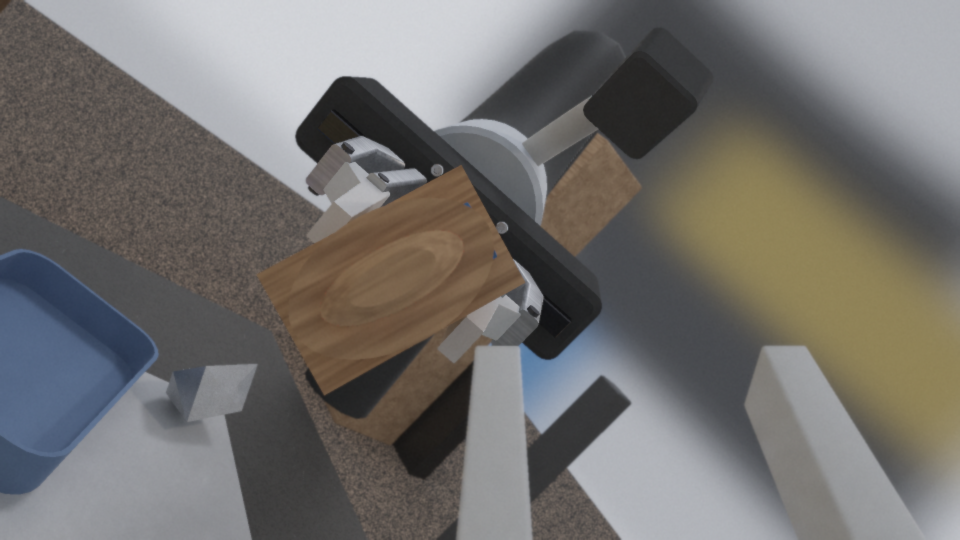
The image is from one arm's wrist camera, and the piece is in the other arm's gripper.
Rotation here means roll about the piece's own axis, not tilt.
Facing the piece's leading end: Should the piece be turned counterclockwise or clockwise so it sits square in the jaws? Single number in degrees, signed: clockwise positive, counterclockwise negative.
-20
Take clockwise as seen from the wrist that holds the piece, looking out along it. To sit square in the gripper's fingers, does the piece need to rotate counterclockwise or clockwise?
Clockwise
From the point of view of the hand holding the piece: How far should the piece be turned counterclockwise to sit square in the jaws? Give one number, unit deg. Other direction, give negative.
-20
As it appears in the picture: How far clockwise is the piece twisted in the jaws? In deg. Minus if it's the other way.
20
